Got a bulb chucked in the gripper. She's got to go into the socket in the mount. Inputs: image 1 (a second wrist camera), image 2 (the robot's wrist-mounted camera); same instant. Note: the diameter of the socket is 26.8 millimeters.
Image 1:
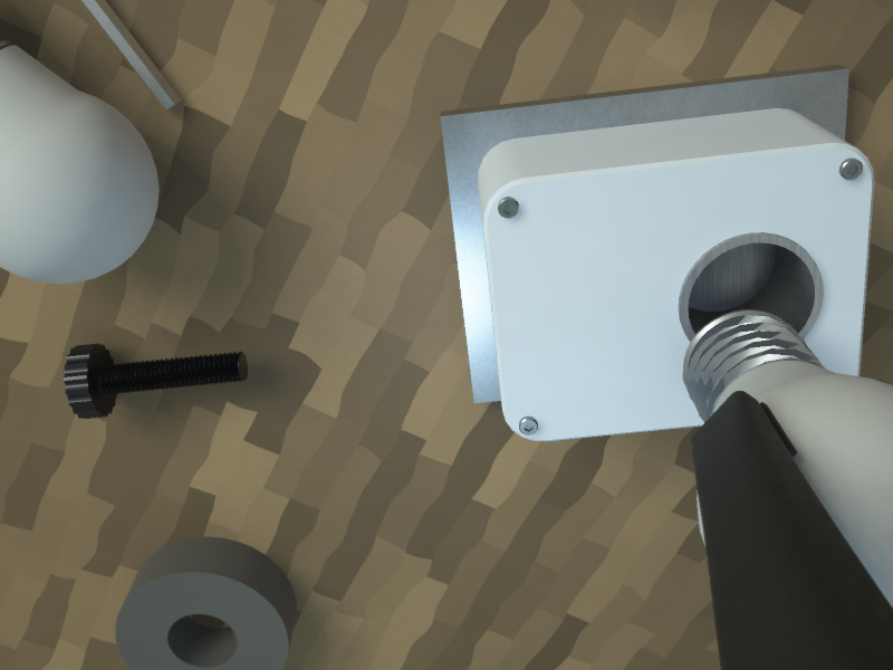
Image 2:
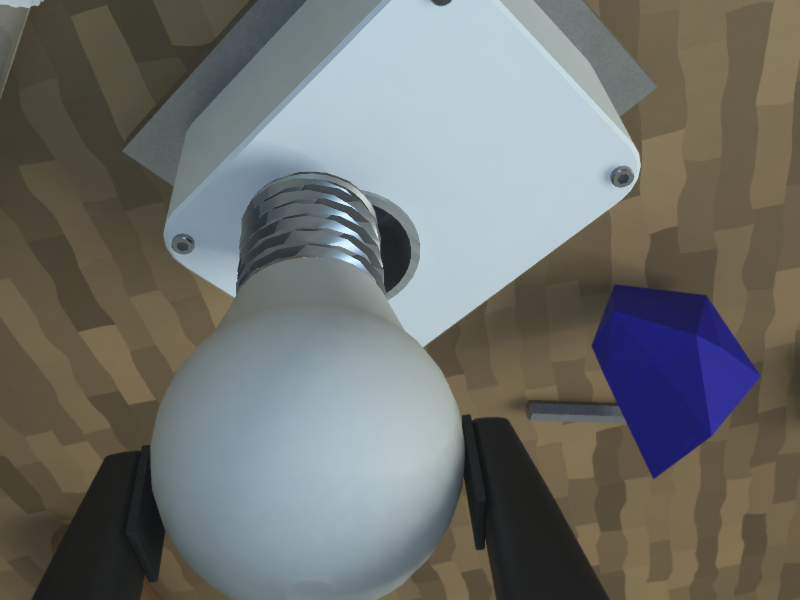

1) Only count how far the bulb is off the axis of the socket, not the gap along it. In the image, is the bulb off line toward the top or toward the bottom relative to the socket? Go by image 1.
Toward the bottom
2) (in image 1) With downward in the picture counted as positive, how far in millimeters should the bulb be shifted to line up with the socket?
-12.1 mm
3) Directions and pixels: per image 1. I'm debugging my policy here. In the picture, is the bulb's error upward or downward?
Downward
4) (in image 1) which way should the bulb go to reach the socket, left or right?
right
